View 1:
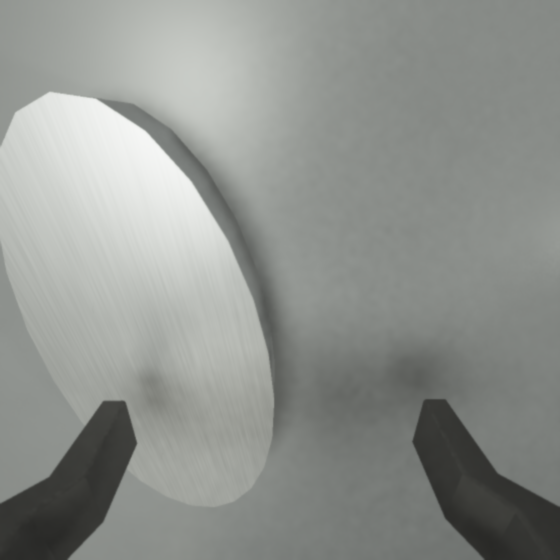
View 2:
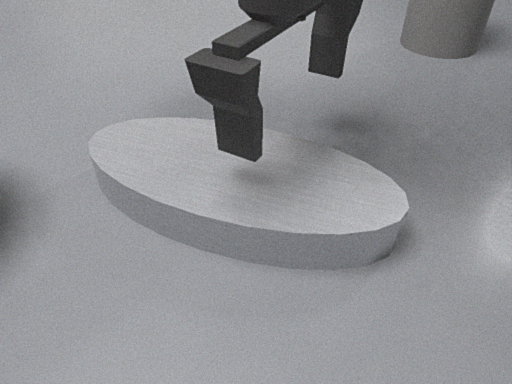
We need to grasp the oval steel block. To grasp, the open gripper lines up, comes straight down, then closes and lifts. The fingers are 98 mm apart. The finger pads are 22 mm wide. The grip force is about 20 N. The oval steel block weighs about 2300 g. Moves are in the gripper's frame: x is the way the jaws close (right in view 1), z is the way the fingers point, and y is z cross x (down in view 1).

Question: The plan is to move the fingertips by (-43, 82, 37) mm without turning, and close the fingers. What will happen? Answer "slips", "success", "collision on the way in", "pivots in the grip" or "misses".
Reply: slips
